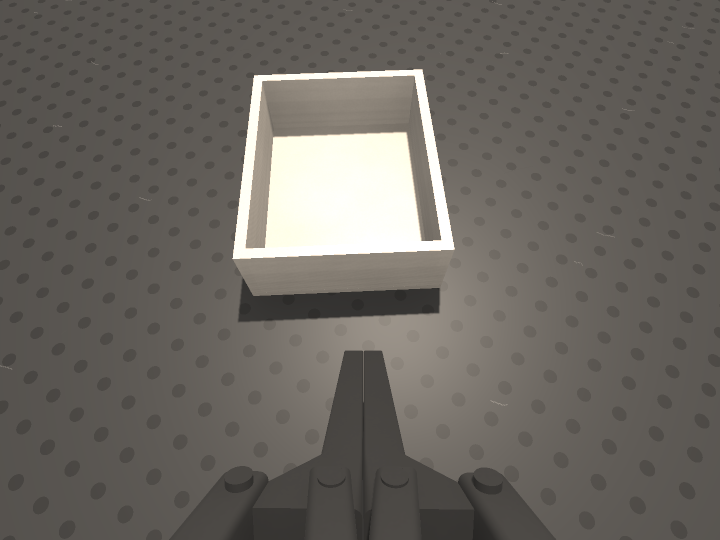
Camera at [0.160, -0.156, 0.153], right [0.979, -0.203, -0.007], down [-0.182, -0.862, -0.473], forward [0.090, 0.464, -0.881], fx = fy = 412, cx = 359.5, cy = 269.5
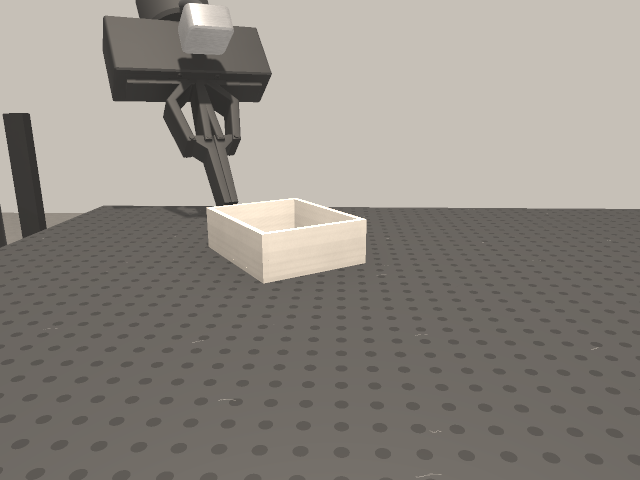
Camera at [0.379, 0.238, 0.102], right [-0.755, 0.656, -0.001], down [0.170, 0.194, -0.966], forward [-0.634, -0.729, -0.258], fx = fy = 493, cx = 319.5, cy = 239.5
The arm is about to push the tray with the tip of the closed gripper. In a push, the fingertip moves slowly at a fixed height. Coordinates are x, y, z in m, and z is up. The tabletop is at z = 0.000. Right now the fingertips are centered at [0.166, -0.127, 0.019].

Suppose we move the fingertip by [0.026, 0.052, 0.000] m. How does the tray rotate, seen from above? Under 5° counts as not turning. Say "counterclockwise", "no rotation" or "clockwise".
counterclockwise

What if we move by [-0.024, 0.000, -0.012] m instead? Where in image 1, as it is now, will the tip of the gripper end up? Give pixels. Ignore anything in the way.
[295, 406]

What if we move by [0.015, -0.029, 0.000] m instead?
[435, 471]

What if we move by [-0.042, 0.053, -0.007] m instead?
[227, 275]
